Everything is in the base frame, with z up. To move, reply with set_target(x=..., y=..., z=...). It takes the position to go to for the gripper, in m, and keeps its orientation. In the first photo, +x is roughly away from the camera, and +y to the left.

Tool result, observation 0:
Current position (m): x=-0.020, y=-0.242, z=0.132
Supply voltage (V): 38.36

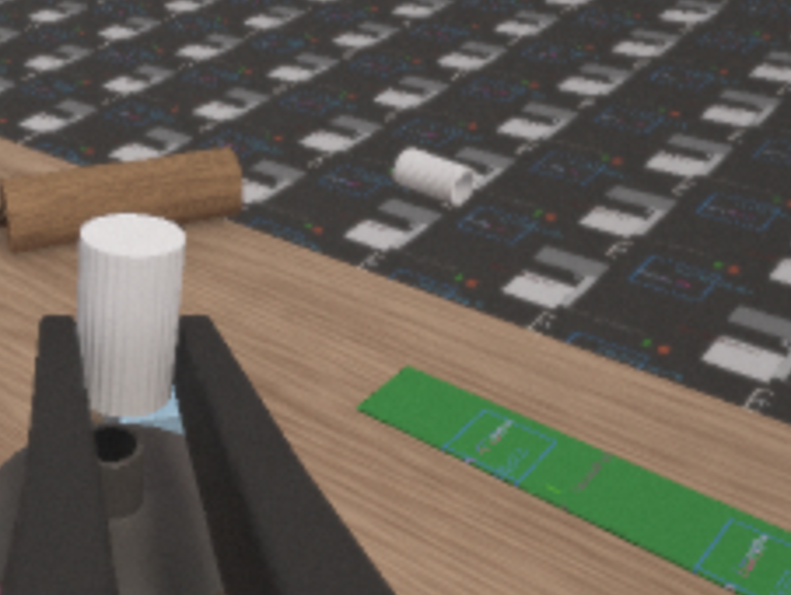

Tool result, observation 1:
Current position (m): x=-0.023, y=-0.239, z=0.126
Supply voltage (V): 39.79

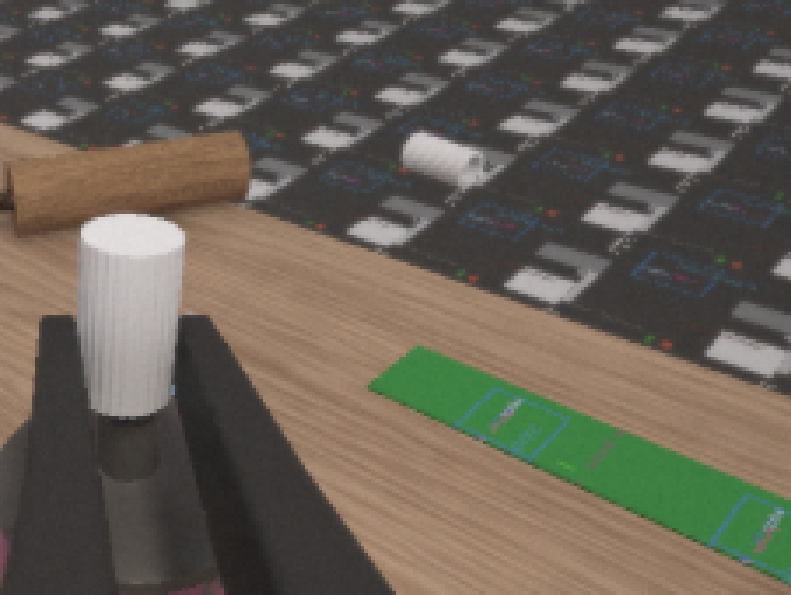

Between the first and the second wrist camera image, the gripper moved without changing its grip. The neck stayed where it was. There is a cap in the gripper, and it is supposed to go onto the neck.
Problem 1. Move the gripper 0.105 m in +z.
set_target(x=-0.023, y=-0.239, z=0.231)
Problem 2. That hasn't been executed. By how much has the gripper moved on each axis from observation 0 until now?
x=-0.003, y=0.003, z=-0.006
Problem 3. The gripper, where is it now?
x=-0.023, y=-0.239, z=0.126
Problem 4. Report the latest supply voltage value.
39.79 V
